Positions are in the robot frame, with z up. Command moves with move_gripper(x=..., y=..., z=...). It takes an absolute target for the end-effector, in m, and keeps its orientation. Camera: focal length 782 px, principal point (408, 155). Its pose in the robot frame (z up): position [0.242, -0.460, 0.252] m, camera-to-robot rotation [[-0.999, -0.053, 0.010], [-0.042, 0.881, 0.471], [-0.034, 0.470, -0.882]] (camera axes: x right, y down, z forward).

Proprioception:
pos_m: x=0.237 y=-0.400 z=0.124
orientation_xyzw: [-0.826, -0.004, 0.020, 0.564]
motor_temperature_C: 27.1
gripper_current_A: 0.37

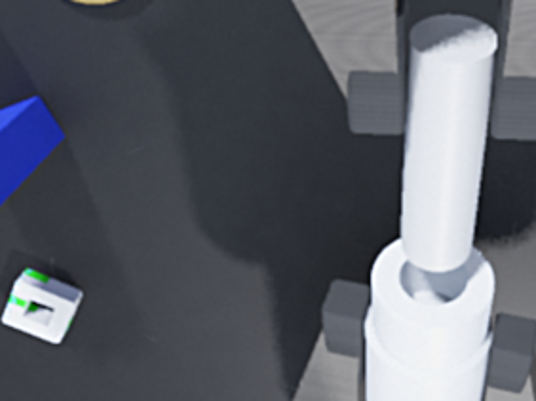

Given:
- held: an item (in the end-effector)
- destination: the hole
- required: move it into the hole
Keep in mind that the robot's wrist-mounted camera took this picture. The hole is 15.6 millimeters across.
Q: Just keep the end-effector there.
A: move_gripper(x=0.237, y=-0.400, z=0.124)

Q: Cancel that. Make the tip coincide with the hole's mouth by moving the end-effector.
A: move_gripper(x=0.237, y=-0.389, z=0.122)
